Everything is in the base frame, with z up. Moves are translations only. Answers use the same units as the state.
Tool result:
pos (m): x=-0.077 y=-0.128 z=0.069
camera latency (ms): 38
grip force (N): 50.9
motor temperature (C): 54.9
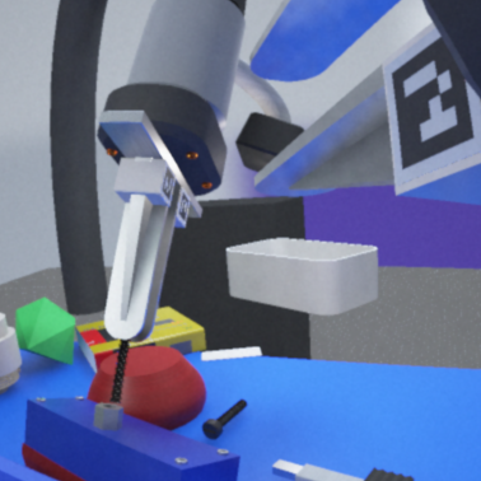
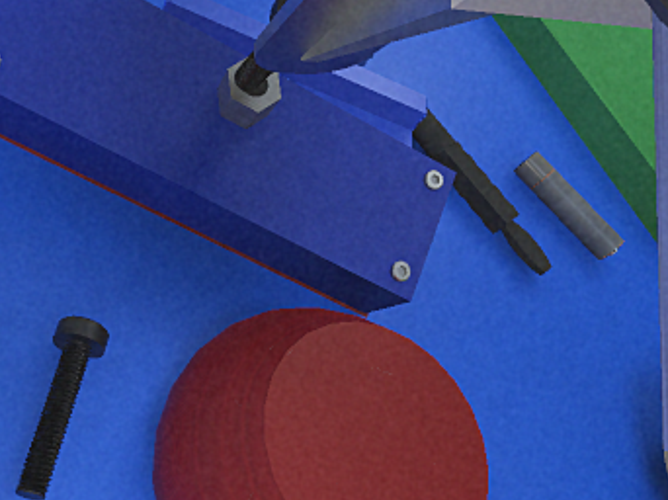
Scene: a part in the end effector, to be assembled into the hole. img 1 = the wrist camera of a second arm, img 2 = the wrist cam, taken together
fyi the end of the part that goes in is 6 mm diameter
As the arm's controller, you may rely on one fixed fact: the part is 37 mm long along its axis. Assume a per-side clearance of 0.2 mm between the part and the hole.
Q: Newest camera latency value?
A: 38 ms
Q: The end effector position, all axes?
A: x=-0.077 y=-0.128 z=0.069
